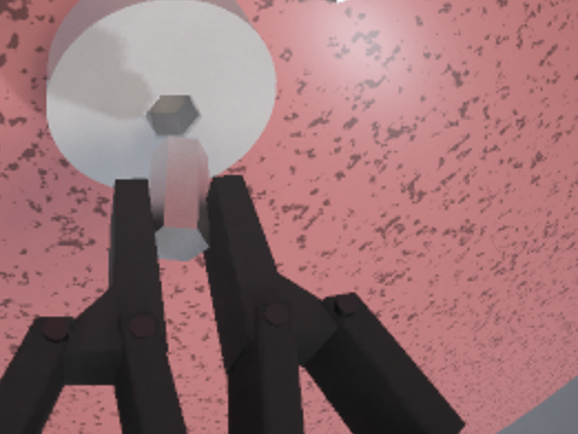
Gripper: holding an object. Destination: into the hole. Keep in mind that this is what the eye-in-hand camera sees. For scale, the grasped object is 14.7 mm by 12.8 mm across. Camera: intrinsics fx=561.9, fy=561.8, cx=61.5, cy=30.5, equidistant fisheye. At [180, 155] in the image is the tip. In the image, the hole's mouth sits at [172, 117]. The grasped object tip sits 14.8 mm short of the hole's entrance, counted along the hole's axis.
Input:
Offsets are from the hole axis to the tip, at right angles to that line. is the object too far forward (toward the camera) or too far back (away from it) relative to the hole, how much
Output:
too far back, 1 mm
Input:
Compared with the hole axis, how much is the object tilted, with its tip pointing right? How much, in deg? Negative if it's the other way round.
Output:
12
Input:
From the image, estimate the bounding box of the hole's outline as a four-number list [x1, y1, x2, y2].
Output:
[146, 96, 198, 136]
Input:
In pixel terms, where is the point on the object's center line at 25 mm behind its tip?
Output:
[176, 233]
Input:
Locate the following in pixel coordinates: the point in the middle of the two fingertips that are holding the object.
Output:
[174, 204]
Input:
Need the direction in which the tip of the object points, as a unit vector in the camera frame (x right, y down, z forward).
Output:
[0.18, -0.55, 0.82]
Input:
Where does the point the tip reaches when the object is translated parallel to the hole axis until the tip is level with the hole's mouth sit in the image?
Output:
[171, 121]
